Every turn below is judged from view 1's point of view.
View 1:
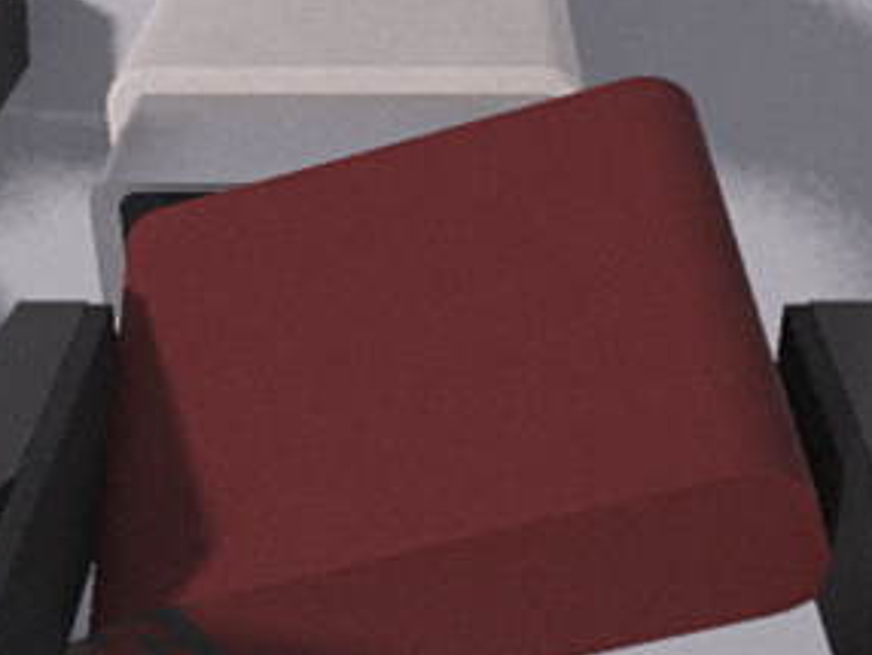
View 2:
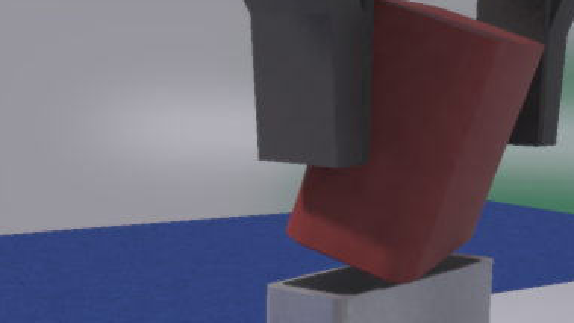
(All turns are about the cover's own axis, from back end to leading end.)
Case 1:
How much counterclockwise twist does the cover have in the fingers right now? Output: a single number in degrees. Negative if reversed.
17
